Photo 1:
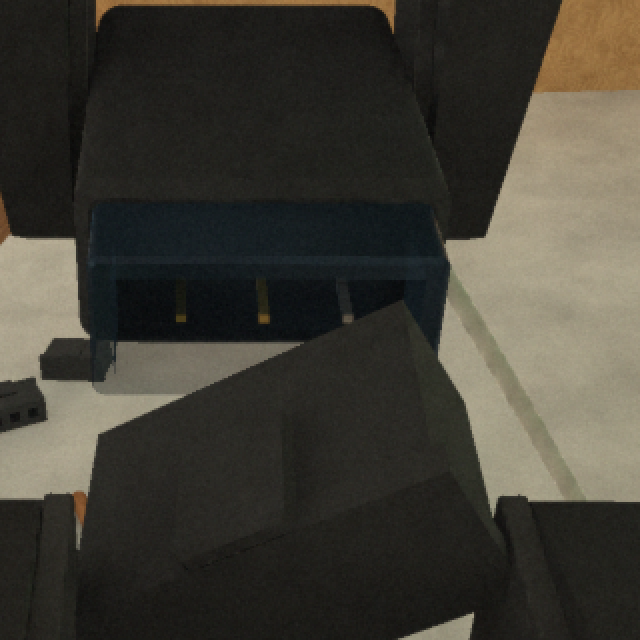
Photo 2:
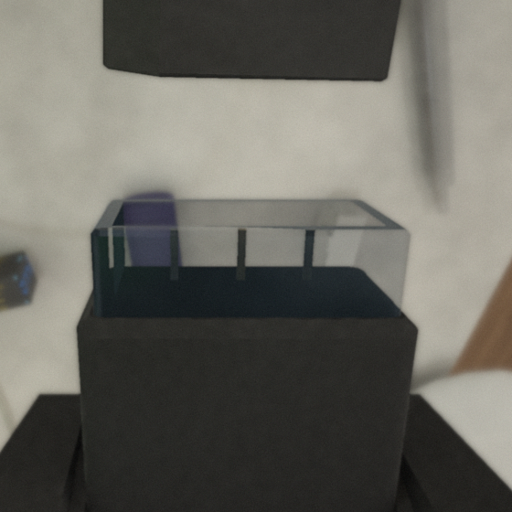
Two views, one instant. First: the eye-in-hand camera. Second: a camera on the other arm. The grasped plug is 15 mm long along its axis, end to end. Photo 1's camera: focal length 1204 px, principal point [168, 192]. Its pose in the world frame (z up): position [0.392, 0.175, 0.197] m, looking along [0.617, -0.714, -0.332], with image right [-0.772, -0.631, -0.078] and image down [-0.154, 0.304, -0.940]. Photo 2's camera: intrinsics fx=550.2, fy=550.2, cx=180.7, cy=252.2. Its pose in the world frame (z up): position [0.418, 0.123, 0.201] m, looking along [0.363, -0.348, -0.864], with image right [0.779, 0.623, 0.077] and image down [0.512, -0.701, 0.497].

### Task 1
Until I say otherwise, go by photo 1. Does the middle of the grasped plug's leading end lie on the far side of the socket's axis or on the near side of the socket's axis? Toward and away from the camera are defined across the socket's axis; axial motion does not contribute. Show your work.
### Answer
Photo 1: leading end at [277, 415], socket at [265, 332]
Photo 2: leading end at [251, 76], socket at [242, 212]
Let g be the gap along the axis, d the offset away from photo 1's camera, and s the offset to the right in photo 1
s ≈ 0.3 mm
In photo 1 it looks 5.2 mm out along the axis: 0.63 g + 0.78 d = 5.2
In photo 2 it looks 10.5 mm out along the axis: 0.97 g + 0.22 d - 0.05 s = 10.5
Solving: g = 11.4 mm, d = -2.6 mm
=> near side
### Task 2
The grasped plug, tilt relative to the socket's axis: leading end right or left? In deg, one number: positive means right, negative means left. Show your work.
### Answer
Leading end at [277, 415]
10 mm back along its center line: [281, 533]
If it were straight, that would be at [290, 541]
The difference has a component of 8.1 px left
At about 18.33 px/mm, that's 8.1 / 18.33 = 0.4 mm
Its back end leans asin(0.4 / 10) = 2° that way, so its leading end points right
=> +2
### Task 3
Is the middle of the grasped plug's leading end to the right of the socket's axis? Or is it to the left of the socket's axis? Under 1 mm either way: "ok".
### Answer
ok
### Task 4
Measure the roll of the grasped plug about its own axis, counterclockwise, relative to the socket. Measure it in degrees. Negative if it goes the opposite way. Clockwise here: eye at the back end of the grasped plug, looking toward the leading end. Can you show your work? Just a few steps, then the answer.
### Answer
Across its leading end, its midline runs from [134, 476] to [433, 349]
Matched to the socket, that would run from [108, 409] to [449, 422]
So it's rolled about 31° counterclockwise
=> +31
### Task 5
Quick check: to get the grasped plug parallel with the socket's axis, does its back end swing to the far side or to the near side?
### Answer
far side
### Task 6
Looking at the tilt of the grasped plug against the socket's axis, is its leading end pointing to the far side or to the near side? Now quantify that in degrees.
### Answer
far side, 4°
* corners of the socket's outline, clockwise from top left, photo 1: [110, 278], [426, 279], [412, 382], [114, 381]
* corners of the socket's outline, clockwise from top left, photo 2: [123, 201], [351, 201], [386, 225], [111, 225]
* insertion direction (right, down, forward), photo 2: [0.00, 0.96, 0.30]
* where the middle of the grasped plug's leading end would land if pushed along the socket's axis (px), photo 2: [246, 219]
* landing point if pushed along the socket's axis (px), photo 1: [266, 303]
